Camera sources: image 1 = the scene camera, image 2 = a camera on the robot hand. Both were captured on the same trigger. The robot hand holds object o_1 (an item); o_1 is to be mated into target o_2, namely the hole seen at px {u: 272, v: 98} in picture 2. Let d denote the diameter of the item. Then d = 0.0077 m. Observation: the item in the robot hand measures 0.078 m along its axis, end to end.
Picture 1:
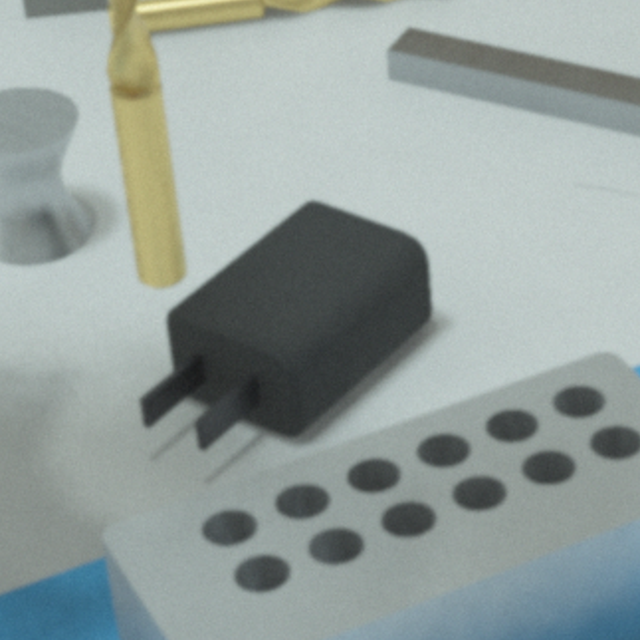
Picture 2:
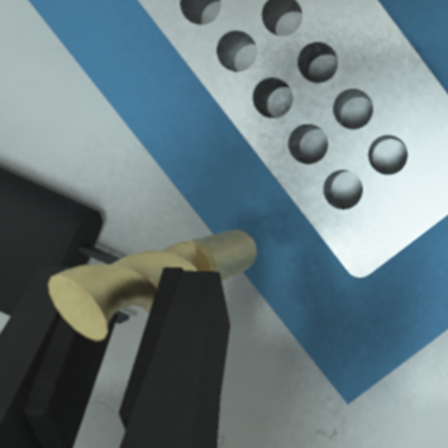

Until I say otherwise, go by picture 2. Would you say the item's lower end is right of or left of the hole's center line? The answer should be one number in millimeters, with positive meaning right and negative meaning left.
-1.6
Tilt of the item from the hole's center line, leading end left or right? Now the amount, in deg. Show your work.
Leading end at (236, 250)
50 mm back along its center line: (158, 278)
If it were straight, that would be at (156, 278)
The difference has a component of 2.1 px right
At about 7.84 px/mm, that's 2.1 / 7.84 = 0.3 mm
Its rear end leans asin(0.3 / 50) = 0° that way
Final answer: 0 deg
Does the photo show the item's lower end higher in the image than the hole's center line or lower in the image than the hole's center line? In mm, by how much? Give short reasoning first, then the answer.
Leading end at (236, 250), hole at (272, 98)
Gap along the axis ≈ 35.2 mm
Pushed straight in, it lands at (268, 239)
Its miss has a component of 141.6 px down in the image
Scale that way ≈ 4.57 px/mm
Offset = 141.6 / 4.57 = 31.0 mm
Final answer: Lower, 31.0 mm
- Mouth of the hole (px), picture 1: (374, 475)
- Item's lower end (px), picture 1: (163, 277)
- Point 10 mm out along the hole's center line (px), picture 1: (369, 426)
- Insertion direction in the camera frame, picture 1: [0.02, 0.78, 0.62]
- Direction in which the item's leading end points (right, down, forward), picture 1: [0.02, 0.78, 0.63]
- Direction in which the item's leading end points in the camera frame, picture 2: [-0.01, -0.12, 0.99]
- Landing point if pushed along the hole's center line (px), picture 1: (188, 455)
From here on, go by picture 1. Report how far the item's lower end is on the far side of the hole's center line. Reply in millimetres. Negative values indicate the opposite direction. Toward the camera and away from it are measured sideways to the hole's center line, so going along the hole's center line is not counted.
10.7
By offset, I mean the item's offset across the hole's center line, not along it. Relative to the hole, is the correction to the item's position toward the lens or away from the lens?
Toward the lens
